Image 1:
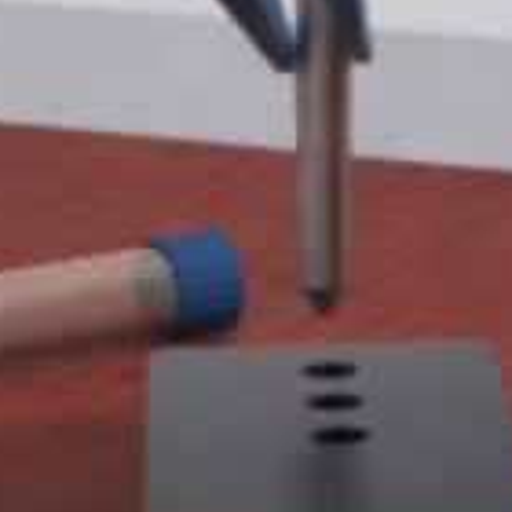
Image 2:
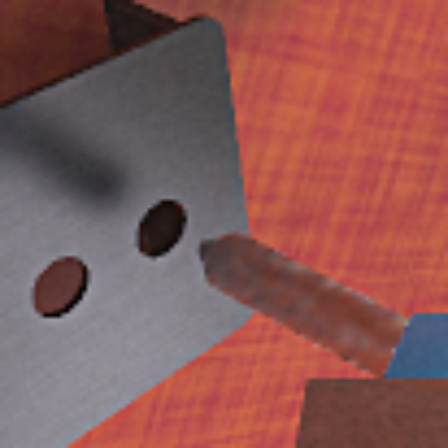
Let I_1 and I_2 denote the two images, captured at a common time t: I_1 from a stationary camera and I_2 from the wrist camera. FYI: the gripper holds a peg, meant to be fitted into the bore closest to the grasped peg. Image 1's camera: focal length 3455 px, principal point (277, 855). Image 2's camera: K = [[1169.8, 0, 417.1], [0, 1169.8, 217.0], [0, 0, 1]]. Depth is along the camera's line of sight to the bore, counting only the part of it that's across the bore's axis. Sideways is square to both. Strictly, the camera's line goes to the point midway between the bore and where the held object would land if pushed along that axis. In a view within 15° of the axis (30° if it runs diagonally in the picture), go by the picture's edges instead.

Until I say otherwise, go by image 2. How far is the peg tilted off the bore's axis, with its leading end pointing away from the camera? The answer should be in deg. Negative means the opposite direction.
-2

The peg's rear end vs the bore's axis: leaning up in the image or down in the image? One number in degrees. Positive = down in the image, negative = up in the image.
-1
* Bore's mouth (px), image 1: (330, 370)
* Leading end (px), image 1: (323, 315)
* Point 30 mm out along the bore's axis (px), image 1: (326, 198)
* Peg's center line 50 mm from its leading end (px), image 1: (322, 18)
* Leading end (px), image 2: (202, 246)
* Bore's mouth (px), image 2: (161, 229)
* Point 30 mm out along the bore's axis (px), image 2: (294, 305)
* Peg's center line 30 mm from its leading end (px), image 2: (350, 325)
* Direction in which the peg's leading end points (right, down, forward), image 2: [-0.79, -0.36, 0.50]
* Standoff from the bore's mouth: 10 mm
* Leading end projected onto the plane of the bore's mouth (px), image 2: (162, 223)
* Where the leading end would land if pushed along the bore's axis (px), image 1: (324, 370)
